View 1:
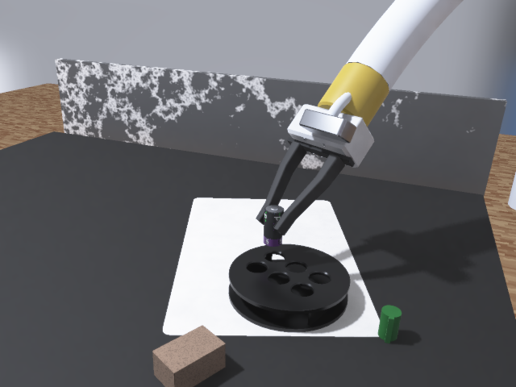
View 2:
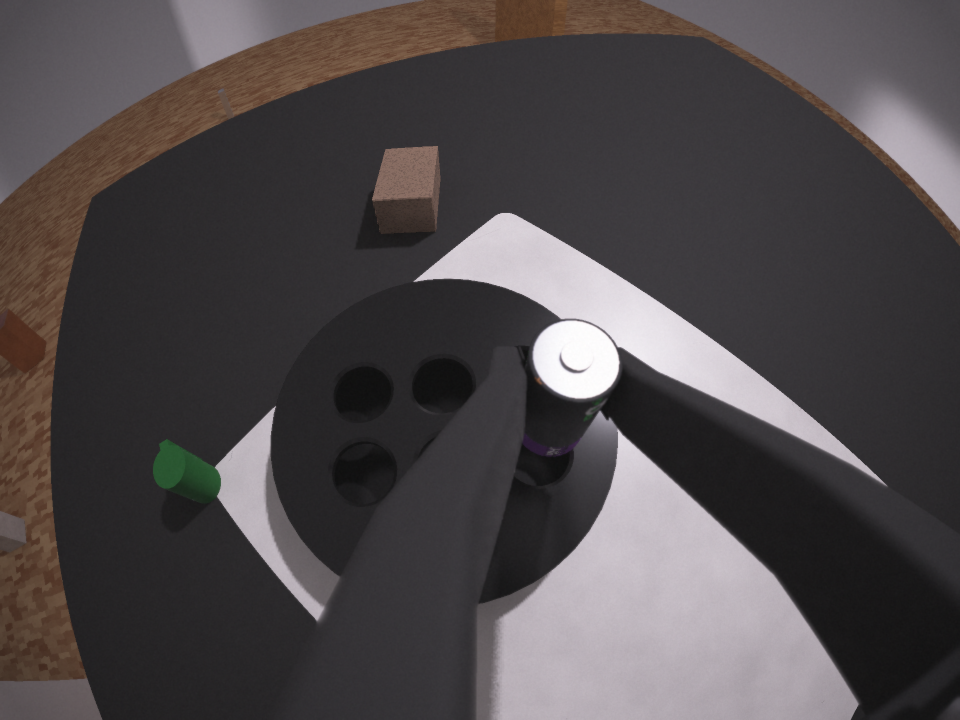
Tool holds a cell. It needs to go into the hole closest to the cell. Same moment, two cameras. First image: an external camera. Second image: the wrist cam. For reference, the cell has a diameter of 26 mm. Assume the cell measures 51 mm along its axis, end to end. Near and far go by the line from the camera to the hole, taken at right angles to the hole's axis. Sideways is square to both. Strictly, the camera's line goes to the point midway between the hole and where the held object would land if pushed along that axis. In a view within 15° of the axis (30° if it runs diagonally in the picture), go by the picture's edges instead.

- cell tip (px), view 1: (272, 242)
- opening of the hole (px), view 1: (274, 256)
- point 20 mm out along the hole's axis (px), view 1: (275, 243)
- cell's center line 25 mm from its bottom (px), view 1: (273, 225)
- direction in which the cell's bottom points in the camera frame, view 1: [-0.04, 0.92, 0.39]
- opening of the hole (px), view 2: (538, 453)
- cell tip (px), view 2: (549, 423)
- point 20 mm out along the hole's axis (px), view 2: (544, 438)
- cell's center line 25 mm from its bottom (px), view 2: (560, 396)
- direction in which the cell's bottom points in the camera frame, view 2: [0.00, 0.49, 0.87]
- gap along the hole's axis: 2.3 cm
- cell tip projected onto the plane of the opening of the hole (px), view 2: (540, 442)
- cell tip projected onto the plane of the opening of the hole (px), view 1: (271, 257)
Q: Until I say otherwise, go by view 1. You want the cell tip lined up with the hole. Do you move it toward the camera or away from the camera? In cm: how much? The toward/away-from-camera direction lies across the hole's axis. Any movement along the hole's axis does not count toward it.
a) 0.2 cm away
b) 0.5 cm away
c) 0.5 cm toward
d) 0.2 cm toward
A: a
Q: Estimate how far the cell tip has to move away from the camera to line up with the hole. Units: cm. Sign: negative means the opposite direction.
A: +0.2
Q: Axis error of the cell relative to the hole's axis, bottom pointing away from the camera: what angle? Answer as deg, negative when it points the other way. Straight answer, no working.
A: 0
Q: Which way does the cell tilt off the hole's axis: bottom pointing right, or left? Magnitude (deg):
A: 0°
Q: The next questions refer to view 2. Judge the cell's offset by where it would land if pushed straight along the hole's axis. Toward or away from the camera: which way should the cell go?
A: Toward the camera
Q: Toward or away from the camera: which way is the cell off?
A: Away from the camera
